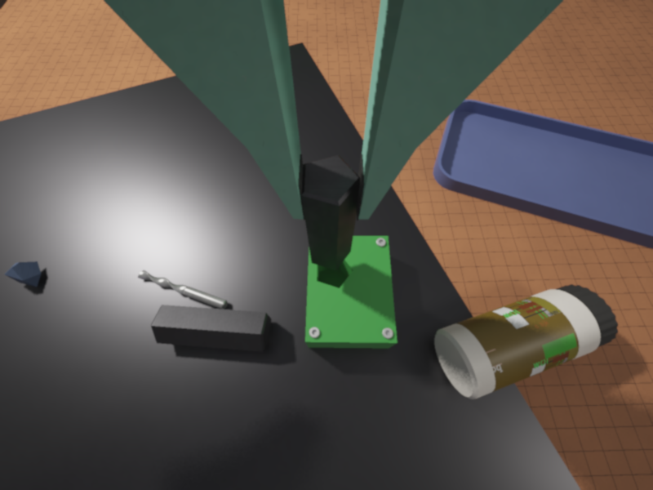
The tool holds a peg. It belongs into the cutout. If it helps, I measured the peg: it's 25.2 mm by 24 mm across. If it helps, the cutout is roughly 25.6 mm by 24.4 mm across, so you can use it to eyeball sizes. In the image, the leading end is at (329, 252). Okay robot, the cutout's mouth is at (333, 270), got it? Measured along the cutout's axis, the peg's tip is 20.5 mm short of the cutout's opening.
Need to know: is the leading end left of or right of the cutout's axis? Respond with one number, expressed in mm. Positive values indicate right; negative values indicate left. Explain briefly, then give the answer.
Leading end at (329, 252), cutout at (333, 270)
Gap along the axis ≈ 20.5 mm
Pushed straight in, it lands at (329, 264)
Its miss has a component of 3.8 px left
Scale that way ≈ 1.47 px/mm
Offset = 3.8 / 1.47 = 2.6 mm
So: -2.6
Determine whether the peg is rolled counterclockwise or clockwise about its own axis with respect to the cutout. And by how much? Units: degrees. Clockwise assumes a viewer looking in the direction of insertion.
0 degrees
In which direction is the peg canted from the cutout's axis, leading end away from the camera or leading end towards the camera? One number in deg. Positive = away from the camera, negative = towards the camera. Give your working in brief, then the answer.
Leading end at (329, 252)
50 mm back along its center line: (329, 208)
If it were straight, that would be at (329, 208)
The difference has a component of 0.0 px away from the camera
At about 1.82 px/mm, that's 0.0 / 1.82 = 0.0 mm
Its back end leans asin(0.0 / 50) = 0° that way
So: 0
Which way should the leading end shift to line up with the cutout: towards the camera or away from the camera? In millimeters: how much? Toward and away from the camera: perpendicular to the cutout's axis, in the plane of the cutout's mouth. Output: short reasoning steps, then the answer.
Leading end at (329, 252), cutout at (333, 270)
Gap along the axis ≈ 20.5 mm
Pushed straight in, it lands at (329, 264)
Its miss has a component of 5.6 px away from the camera
Scale that way ≈ 1.38 px/mm
Offset = 5.6 / 1.38 = 4.1 mm
So: 4.1 mm towards
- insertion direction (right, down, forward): [0.01, 0.43, 0.90]
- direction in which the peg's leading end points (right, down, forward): [0.01, 0.43, 0.90]
